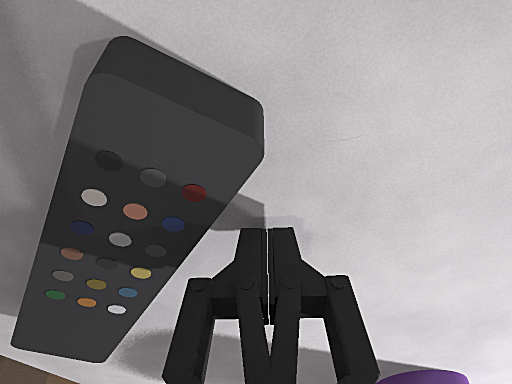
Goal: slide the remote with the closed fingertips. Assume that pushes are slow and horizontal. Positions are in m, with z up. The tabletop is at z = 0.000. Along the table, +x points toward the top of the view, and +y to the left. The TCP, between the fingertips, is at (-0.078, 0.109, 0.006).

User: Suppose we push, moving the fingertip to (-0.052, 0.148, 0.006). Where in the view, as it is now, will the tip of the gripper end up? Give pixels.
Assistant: (148, 190)

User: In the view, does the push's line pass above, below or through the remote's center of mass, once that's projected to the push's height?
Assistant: Above it

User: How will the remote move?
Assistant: It slides, and turns counterclockwise by about 25° (seen from above).

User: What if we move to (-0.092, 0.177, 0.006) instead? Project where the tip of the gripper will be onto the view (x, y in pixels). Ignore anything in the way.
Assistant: (98, 260)

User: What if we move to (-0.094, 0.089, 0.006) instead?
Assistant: (315, 263)

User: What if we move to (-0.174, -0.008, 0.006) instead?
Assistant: (475, 344)
